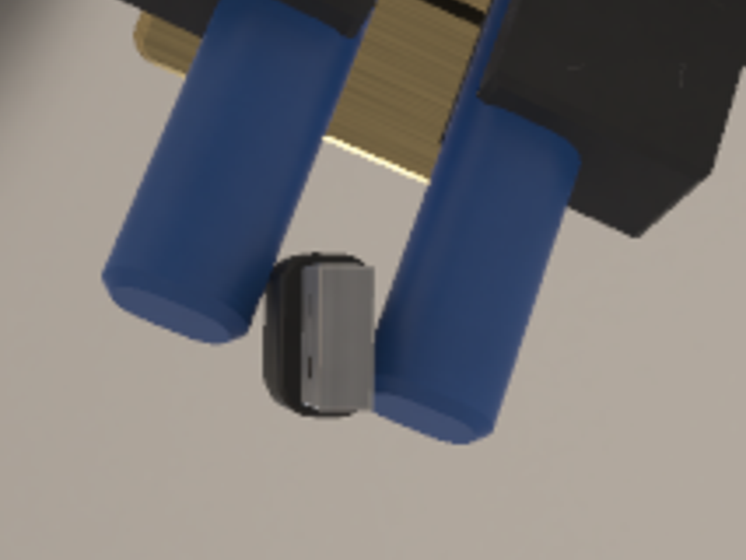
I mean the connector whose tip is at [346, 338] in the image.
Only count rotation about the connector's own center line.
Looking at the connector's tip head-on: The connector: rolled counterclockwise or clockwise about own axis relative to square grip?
counterclockwise

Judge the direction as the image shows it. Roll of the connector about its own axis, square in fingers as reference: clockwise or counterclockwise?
counterclockwise

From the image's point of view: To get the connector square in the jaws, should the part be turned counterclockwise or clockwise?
clockwise

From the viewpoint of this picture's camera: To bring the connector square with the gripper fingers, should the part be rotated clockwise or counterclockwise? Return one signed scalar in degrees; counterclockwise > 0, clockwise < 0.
-22
